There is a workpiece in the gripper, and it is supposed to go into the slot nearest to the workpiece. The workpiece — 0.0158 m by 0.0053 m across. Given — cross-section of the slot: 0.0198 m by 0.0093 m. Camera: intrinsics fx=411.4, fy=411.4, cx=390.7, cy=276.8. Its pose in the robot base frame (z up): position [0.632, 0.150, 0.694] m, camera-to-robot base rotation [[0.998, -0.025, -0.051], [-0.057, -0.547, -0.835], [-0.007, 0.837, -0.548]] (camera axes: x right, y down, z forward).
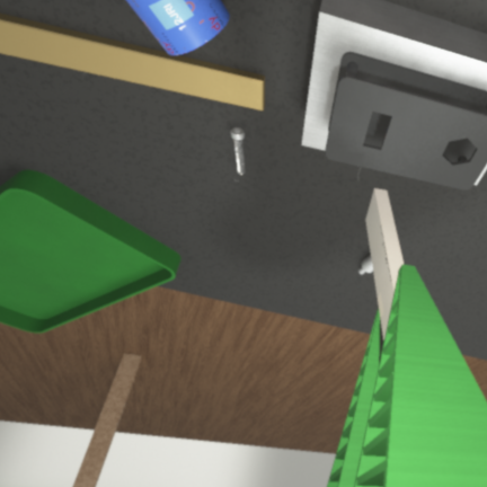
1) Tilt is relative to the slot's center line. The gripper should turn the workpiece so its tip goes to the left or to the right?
So the tip goes to the right.

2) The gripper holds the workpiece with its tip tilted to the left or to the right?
The tip is tilted to the left.

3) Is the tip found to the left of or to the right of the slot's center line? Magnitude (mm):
0.7 mm right

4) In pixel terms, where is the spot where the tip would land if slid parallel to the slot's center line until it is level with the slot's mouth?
[378, 140]

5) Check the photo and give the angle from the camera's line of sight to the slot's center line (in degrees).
37

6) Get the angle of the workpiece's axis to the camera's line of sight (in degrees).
35

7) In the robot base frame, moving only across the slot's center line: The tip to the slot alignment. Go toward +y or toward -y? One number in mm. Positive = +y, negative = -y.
4.8

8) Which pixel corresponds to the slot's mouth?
[377, 131]

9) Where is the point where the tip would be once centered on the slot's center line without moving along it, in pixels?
[374, 196]

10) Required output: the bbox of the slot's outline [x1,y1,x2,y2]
[362, 111, 392, 150]

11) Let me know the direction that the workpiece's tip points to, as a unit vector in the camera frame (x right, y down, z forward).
[-0.13, -0.70, 0.71]

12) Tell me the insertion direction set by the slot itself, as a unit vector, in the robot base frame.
[0.00, 0.00, -1.00]

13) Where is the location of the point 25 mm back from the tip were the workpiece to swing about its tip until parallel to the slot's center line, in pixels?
[374, 252]

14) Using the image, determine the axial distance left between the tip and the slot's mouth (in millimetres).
41.4

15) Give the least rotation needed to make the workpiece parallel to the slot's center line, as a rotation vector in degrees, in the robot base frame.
[12, -9, 0]

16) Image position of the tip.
[375, 204]

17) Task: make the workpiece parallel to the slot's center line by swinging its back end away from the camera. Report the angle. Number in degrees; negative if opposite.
13

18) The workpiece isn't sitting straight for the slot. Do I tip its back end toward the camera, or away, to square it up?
Away

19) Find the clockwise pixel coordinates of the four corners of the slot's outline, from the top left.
[372, 111], [392, 116], [381, 150], [362, 145]

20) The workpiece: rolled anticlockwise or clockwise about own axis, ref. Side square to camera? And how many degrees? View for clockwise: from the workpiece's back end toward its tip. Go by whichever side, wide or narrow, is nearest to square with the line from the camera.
23 degrees clockwise

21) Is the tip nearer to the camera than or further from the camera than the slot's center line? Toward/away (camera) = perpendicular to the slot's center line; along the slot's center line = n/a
Further

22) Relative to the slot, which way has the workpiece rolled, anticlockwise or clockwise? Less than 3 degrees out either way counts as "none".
none
